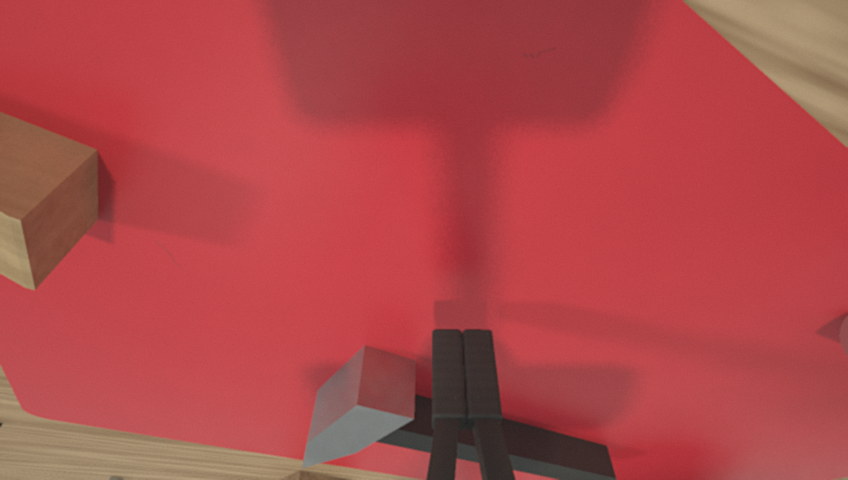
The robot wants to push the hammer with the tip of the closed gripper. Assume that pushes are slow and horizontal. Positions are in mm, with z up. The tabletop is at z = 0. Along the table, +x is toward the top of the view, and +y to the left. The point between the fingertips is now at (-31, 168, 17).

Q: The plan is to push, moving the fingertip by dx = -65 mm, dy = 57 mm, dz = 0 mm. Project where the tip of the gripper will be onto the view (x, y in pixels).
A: (329, 408)

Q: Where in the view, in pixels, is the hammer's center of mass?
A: (368, 414)

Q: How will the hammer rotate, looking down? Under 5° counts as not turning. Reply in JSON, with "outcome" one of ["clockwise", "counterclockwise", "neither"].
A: {"outcome": "counterclockwise"}

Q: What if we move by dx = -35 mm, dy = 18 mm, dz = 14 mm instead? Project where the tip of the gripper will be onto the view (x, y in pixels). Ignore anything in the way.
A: (408, 416)

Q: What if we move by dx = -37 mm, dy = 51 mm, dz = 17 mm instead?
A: (322, 424)

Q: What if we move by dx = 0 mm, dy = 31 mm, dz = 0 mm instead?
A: (371, 336)

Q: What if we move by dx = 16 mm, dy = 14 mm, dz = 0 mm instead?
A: (420, 310)

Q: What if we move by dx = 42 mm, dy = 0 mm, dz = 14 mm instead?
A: (476, 296)
